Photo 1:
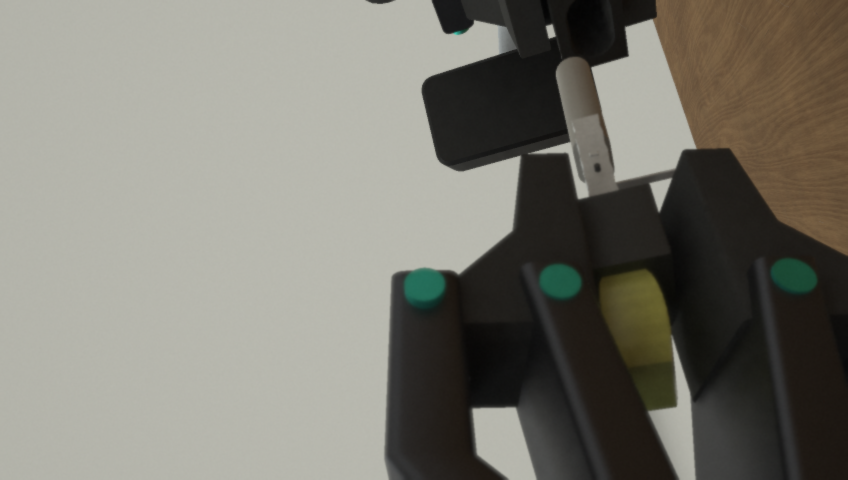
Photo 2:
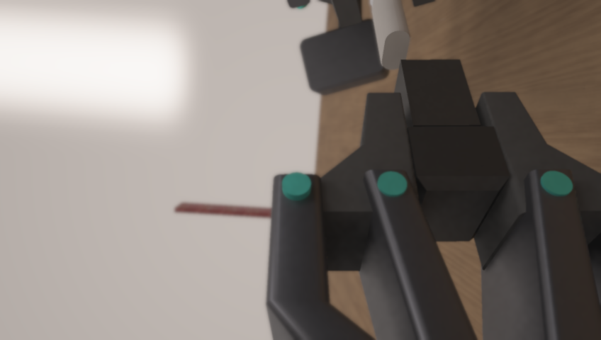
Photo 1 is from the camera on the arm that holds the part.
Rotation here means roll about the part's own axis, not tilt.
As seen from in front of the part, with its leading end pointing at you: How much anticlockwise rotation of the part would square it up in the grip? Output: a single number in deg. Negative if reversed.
17
